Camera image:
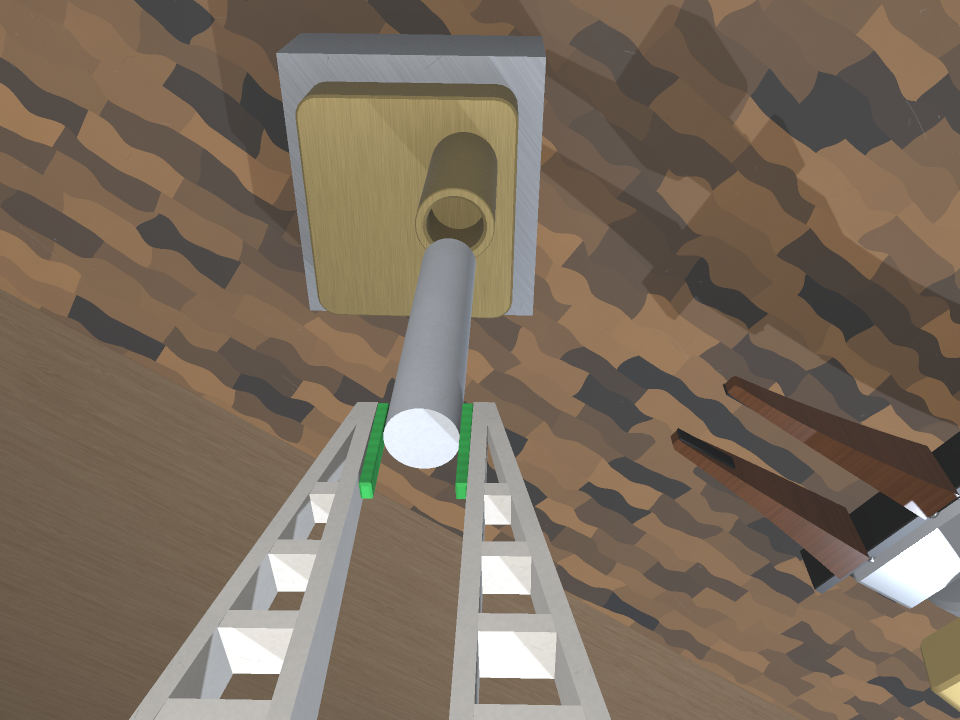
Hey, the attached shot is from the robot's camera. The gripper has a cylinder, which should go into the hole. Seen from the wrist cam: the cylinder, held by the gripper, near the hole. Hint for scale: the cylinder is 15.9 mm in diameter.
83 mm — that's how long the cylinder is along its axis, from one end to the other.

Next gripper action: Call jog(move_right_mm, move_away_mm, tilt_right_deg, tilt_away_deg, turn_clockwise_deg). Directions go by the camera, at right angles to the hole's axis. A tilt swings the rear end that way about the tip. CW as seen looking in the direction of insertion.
jog(0.0, 0.0, 0, 0, 0)
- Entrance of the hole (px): (454, 226)
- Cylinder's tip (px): (449, 263)
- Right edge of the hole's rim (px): (483, 231)
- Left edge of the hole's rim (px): (426, 222)
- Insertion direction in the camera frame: [0.03, -0.55, 0.84]
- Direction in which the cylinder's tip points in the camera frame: [0.04, -0.54, 0.84]
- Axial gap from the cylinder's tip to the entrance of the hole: 27.0 mm
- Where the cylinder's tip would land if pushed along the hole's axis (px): (454, 226)
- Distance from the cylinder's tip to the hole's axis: 0.0 mm
